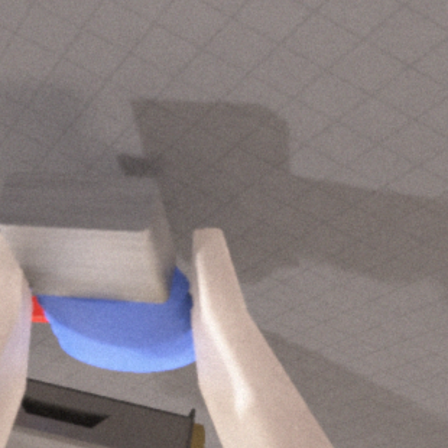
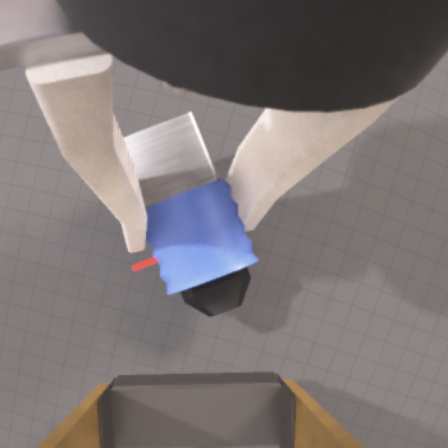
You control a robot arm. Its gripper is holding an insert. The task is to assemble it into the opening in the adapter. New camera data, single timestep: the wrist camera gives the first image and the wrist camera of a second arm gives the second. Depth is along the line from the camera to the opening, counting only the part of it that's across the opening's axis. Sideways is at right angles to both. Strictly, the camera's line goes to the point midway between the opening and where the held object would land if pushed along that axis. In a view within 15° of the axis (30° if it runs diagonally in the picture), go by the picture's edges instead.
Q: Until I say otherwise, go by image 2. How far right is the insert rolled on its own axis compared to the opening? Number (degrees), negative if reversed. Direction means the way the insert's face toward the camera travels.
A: 0
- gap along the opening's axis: 21.3 mm
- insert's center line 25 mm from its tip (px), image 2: (199, 242)
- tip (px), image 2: (225, 311)
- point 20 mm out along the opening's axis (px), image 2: (181, 320)
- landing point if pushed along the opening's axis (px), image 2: (226, 371)
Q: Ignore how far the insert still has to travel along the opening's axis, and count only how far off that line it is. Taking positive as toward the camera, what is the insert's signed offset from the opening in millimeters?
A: -8.0 mm
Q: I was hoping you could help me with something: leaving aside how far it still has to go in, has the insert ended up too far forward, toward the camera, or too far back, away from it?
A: back
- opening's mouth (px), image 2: (183, 378)
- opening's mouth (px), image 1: (60, 412)
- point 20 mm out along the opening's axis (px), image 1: (69, 384)
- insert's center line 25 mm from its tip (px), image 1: (119, 315)
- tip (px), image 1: (139, 366)
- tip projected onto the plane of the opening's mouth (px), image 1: (124, 396)
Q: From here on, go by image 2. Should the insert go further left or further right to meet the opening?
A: left
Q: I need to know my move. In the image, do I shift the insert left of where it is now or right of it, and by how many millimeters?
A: Left of it, 14.7 mm
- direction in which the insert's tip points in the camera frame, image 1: [0.19, 0.51, 0.84]
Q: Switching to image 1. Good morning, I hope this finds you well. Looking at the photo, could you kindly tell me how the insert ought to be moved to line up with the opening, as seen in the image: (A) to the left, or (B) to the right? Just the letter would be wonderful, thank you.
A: A
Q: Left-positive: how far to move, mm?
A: 13.4 mm
